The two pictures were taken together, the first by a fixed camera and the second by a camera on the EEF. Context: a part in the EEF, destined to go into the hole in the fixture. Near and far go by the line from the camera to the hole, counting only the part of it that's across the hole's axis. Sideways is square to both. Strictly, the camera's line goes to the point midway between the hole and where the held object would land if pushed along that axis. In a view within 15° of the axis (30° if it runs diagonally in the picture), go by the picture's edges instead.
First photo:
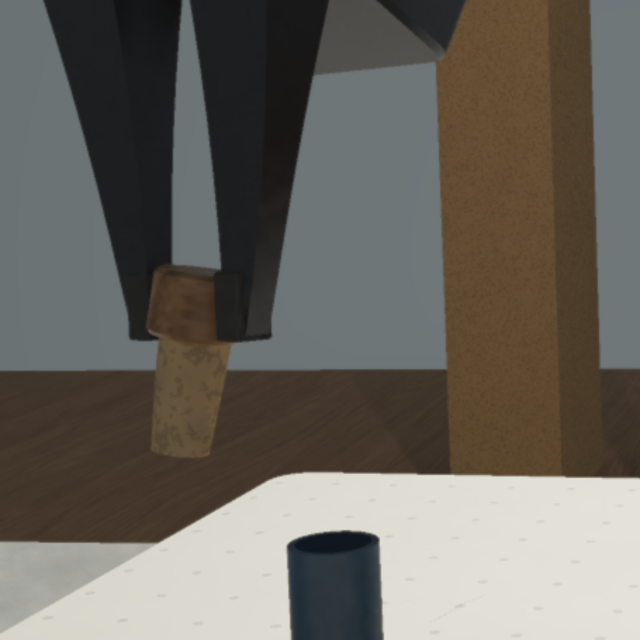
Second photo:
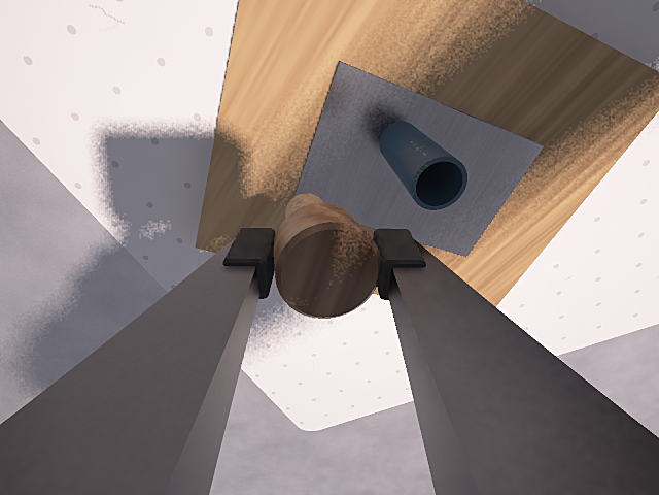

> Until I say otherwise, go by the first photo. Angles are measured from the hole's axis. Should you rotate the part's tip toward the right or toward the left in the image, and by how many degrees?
Toward the right, 10.3°
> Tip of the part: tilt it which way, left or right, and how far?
10.3° to the right
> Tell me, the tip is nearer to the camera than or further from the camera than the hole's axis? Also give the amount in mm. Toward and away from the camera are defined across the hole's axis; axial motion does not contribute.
32 mm further
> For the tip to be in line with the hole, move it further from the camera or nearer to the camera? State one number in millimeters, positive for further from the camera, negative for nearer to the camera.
-32
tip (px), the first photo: (180, 451)
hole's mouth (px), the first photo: (333, 542)
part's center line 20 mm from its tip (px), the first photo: (192, 357)
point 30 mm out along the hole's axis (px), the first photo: (326, 392)
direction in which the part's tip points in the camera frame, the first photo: [-0.15, 0.99, 0.04]
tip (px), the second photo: (306, 213)
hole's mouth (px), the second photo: (439, 184)
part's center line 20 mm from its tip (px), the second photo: (316, 239)
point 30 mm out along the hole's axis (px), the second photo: (481, 228)
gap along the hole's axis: 14 mm
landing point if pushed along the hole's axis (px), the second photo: (305, 194)
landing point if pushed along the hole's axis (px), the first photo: (183, 516)
